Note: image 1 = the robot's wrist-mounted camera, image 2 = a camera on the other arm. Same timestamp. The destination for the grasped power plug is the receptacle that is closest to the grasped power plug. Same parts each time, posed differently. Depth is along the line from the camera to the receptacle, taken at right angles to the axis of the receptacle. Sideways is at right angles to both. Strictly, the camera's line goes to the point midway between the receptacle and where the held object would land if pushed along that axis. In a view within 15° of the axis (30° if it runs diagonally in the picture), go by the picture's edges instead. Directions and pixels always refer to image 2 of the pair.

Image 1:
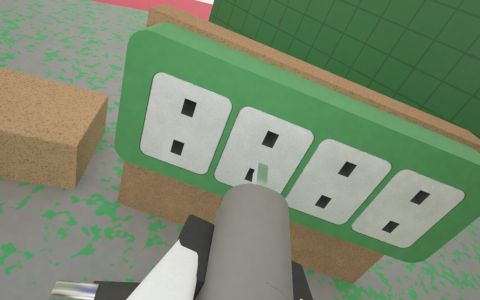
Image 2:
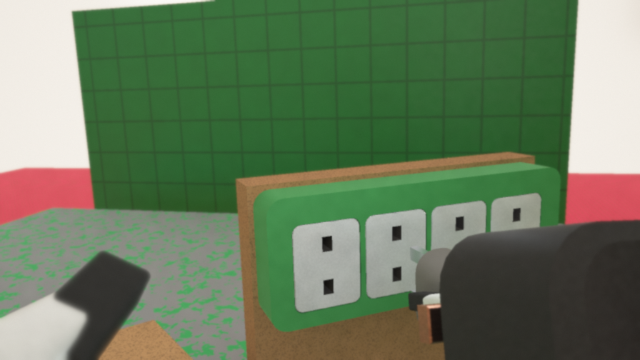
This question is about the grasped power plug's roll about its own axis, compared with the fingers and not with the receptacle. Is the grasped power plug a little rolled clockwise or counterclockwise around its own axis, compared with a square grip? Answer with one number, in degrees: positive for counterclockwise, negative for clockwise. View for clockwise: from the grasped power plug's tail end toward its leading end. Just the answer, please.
+7

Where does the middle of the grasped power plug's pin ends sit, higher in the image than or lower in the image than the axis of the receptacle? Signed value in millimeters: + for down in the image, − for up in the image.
+4.4

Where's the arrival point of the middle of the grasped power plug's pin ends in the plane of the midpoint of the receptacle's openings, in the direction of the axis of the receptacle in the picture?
[394, 262]

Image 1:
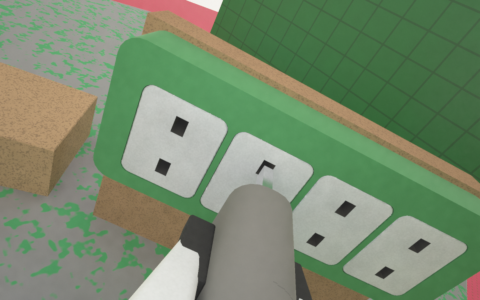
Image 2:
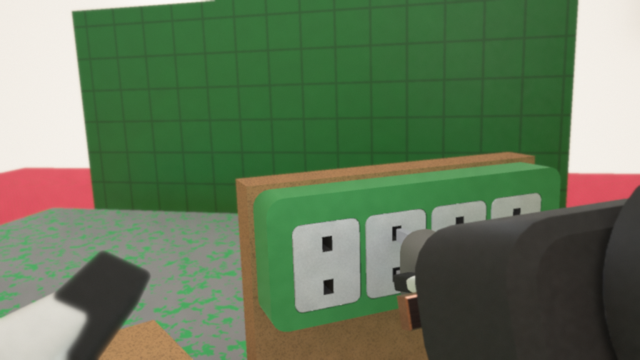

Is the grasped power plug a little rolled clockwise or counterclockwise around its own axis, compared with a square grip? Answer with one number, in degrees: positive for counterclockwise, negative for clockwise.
0

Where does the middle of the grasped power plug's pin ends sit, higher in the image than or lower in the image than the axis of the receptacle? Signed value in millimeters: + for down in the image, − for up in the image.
0.0

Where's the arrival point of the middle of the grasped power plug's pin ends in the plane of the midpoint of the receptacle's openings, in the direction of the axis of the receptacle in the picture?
[396, 253]

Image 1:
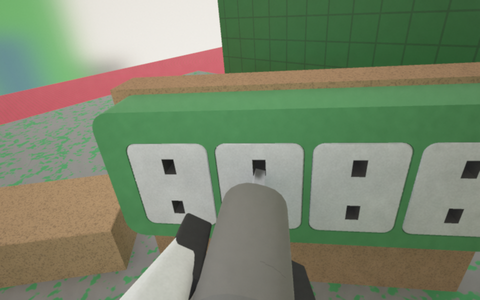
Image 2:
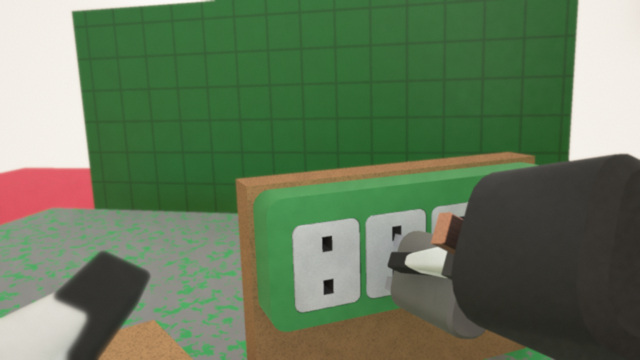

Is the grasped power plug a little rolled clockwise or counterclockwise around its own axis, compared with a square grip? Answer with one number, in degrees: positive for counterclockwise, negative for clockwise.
+14

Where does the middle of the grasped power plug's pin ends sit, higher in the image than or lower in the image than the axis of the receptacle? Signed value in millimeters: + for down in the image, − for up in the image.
+4.4

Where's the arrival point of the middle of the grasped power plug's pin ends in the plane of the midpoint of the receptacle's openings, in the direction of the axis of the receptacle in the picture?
[391, 260]

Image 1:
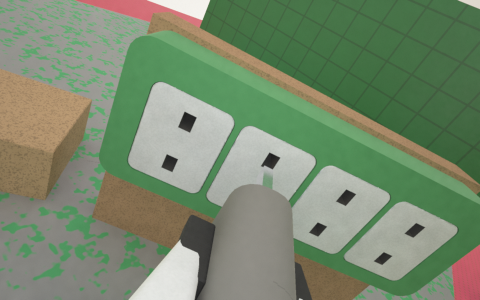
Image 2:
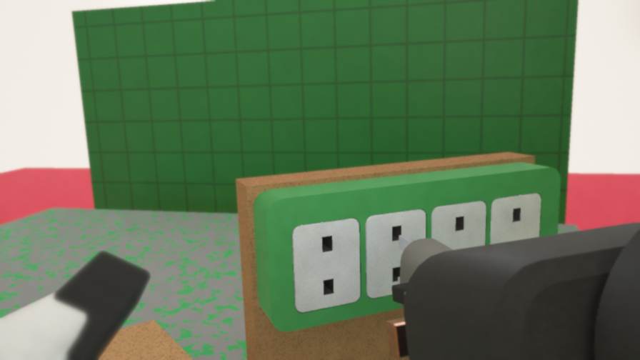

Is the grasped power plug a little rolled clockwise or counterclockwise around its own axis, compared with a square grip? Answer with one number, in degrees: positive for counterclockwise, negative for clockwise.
0

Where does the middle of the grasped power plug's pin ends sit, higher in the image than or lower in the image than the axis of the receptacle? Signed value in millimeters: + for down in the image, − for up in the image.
+2.2

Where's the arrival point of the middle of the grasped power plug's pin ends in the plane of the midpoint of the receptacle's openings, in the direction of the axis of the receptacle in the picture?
[393, 256]

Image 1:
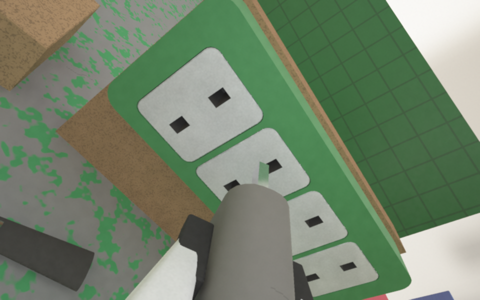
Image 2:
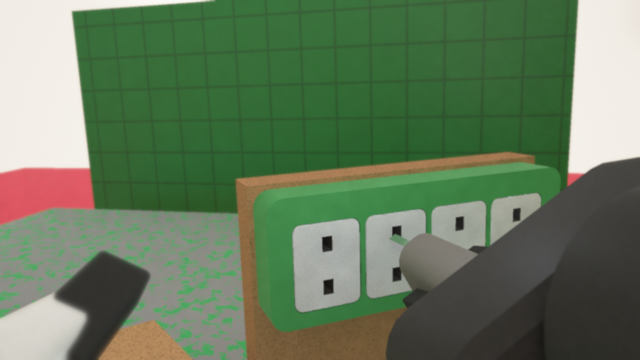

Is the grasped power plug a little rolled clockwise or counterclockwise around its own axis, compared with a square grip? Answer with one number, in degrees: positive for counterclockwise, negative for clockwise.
+2

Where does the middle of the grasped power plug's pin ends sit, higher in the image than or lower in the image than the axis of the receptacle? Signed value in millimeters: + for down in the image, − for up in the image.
0.0

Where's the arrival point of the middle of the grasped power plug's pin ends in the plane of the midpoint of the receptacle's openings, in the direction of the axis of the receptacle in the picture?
[391, 250]
